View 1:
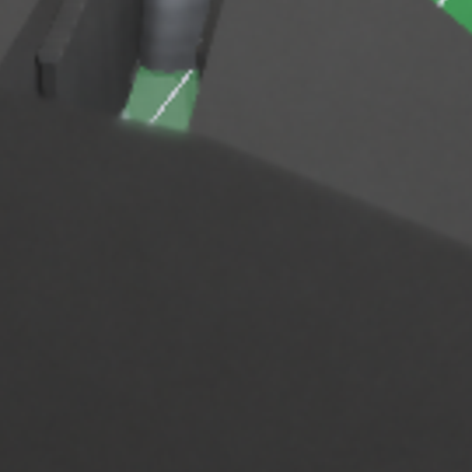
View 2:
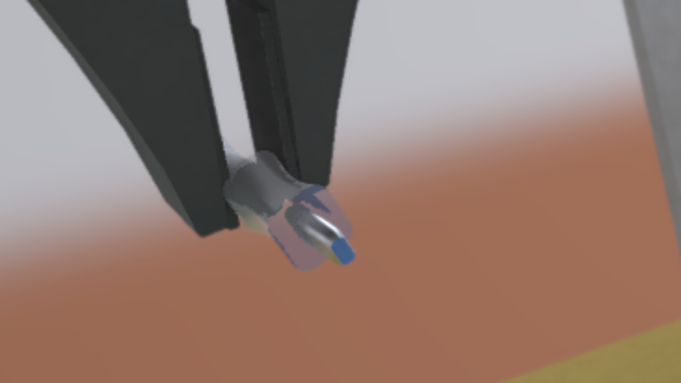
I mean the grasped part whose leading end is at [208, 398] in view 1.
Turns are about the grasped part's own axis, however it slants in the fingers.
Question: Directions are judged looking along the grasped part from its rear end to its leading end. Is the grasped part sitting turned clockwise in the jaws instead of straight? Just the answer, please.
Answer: yes
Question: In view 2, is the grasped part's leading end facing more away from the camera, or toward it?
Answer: toward
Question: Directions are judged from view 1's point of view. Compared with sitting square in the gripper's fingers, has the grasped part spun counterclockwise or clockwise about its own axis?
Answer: clockwise
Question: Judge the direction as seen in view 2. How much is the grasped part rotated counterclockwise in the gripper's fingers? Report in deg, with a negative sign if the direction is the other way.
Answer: 18
